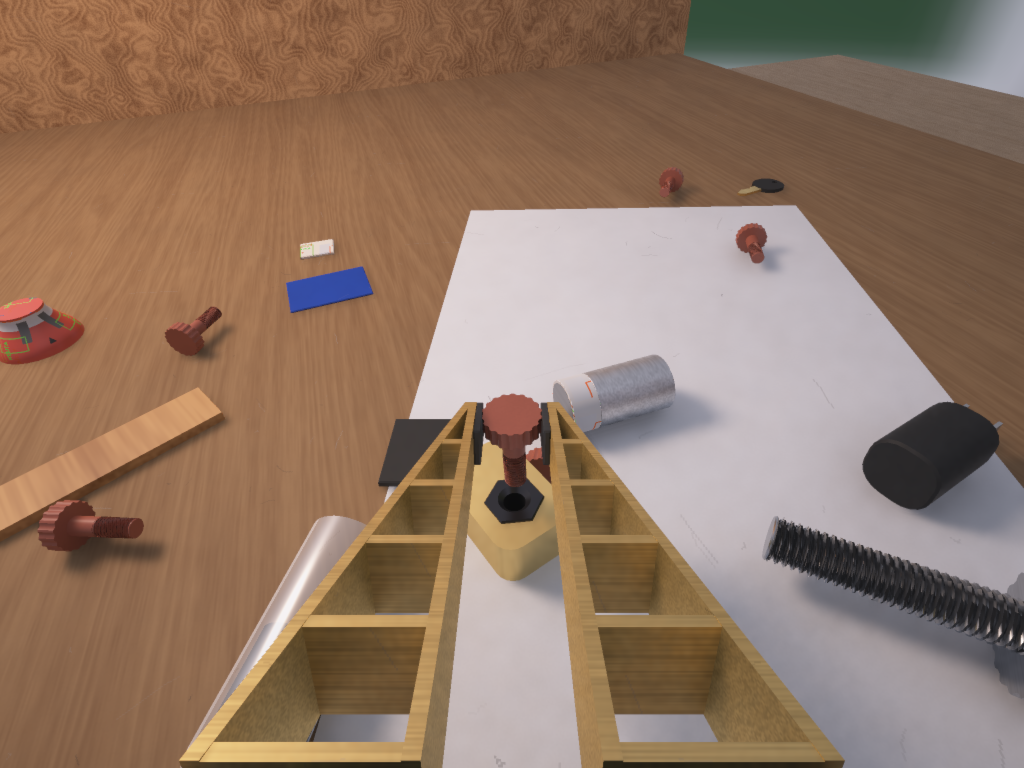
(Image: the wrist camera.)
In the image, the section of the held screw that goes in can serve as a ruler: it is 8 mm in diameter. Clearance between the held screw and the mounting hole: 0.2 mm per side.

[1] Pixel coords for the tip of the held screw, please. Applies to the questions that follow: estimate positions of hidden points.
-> [515, 478]
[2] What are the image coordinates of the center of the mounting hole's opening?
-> [514, 498]
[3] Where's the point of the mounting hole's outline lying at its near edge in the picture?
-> [514, 507]
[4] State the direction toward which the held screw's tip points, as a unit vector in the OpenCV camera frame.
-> [0.04, 0.76, 0.65]
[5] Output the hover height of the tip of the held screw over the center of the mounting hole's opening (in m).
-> 0.0107
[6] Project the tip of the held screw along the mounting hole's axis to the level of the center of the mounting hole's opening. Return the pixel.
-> [516, 497]
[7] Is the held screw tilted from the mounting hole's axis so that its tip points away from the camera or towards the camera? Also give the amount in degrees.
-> 0 deg
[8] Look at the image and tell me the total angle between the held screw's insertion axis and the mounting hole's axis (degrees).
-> 0
